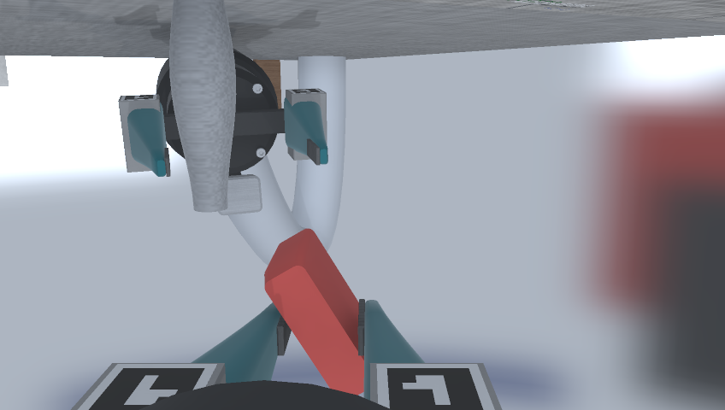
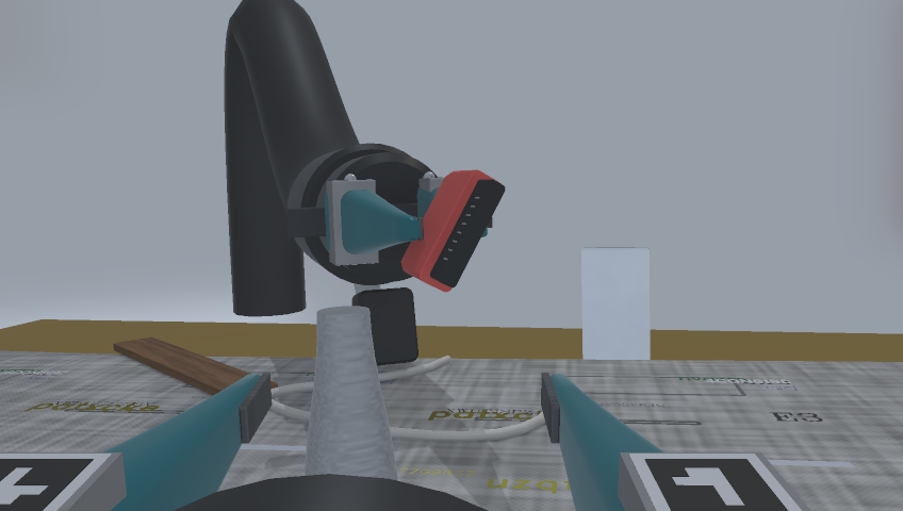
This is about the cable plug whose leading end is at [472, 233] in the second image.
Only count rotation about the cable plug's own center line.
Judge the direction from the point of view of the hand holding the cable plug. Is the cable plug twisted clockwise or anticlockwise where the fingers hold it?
Anticlockwise
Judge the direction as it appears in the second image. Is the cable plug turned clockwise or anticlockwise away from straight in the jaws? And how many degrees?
Clockwise, 30.4°
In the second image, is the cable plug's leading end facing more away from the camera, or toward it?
Toward
